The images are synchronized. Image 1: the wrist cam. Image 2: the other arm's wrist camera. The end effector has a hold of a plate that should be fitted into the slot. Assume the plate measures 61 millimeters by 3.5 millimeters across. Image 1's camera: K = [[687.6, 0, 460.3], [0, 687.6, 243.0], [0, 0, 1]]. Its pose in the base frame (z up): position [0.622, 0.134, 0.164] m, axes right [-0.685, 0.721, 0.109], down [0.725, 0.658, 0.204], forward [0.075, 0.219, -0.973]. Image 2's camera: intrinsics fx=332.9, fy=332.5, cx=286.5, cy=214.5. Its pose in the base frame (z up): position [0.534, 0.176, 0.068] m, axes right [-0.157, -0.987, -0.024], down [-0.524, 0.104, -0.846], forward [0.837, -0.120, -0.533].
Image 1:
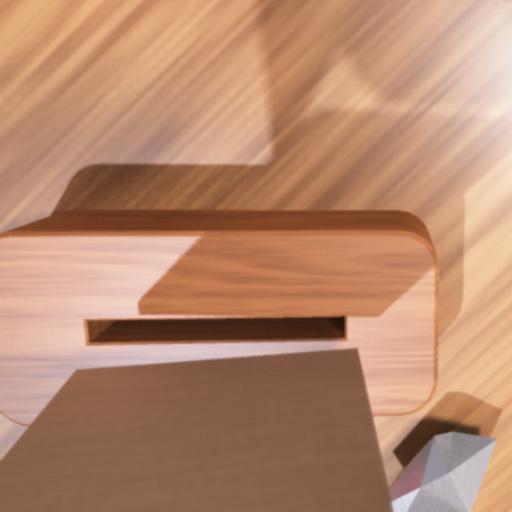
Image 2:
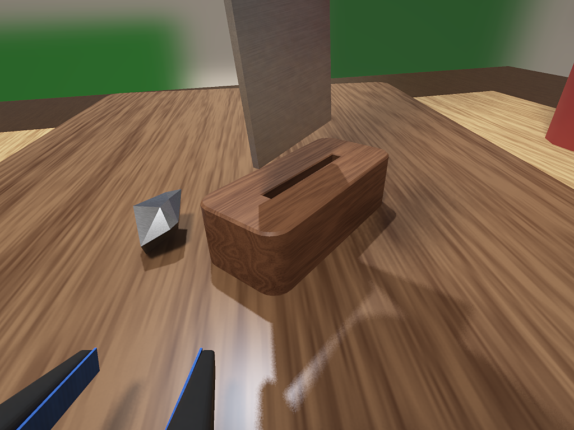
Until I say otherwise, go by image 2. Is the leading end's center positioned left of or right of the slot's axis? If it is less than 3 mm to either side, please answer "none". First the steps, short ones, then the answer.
Leading end at (296, 141), slot at (305, 173)
Gap along the axis ≈ 18.6 mm
Pushed straight in, it lands at (296, 175)
Its miss has a component of 9.0 px left
Scale that way ≈ 1.89 px/mm
Offset = 9.0 / 1.89 = 4.8 mm
Answer: left

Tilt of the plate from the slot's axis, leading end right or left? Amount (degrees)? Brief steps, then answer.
Leading end at (296, 141)
50 mm back along its center line: (287, 28)
If it were straight, that would be at (295, 26)
The difference has a component of 8.1 px left
At about 2.42 px/mm, that's 8.1 / 2.42 = 3.3 mm
Its back end leans asin(3.3 / 50) = 4° that way, so its leading end points right
Answer: right, 4 degrees

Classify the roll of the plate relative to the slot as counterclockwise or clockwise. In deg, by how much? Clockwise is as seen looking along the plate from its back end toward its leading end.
counterclockwise, 1 degree

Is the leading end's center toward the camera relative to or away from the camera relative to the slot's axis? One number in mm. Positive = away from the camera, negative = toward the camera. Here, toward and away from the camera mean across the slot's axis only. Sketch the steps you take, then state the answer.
Image 2: leading end at (296, 141), slot at (305, 173)
Image 1: leading end at (223, 365), slot at (218, 330)
Let g be the gap along the axis, d the offset away from image 2's camera, and s the offset to the right in image 2
s ≈ -4.8 mm
In image 2 it looks 15.6 mm out along the axis: 0.91 g + 0.42 d + 0.01 s = 15.6
In image 1 it looks 6.0 mm out along the axis: 0.38 g + 0.88 d - 0.28 s = 6.0
Solving: g = 18.4 mm, d = -2.7 mm
Answer: -2.7

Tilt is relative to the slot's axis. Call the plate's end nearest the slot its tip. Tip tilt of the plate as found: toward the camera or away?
As found, the tip is tilted 5° away from the camera.
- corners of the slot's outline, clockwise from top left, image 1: (85, 321), (345, 317), (345, 338), (88, 343)
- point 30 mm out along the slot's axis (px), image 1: (185, 376)
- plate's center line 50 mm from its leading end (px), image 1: (189, 481)
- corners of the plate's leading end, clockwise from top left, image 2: (253, 167), (325, 119), (331, 120), (259, 169)
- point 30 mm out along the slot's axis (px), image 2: (306, 116)
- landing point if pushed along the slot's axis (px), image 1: (240, 337)
